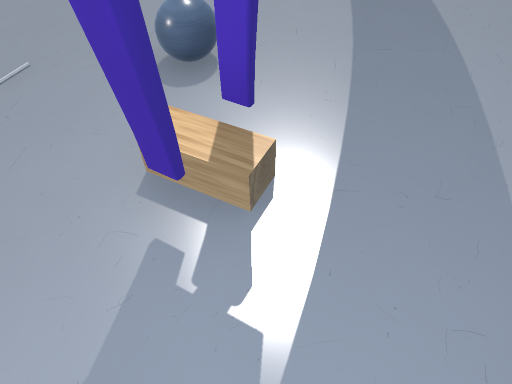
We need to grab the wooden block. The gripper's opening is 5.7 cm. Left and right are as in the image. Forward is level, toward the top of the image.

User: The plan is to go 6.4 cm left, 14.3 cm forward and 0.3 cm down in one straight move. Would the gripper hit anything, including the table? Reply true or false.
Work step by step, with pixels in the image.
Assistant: Path of the gripper's tip: (205, 131) to (138, 17)
Height above the table: 3.2 cm to 3.0 cm
After 8.7 cm, a finger hits the ball at (183, 32).
Answer: true
